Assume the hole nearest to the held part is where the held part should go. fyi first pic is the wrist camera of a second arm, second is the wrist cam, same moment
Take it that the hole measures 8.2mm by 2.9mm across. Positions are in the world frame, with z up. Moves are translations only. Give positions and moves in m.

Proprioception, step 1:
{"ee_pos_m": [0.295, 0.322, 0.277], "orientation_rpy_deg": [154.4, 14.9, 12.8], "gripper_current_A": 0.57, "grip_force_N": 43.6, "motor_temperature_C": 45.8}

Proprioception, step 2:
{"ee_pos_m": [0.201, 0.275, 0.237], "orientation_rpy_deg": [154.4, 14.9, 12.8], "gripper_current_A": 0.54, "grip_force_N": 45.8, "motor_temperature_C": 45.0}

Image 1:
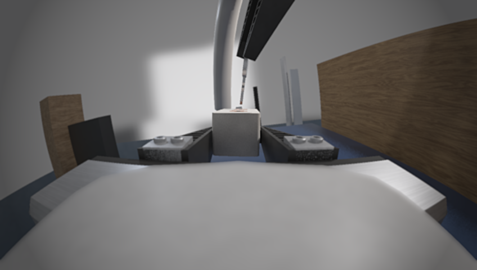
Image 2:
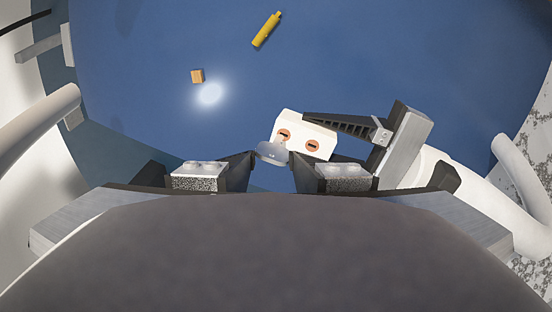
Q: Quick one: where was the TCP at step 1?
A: [0.295, 0.322, 0.277]
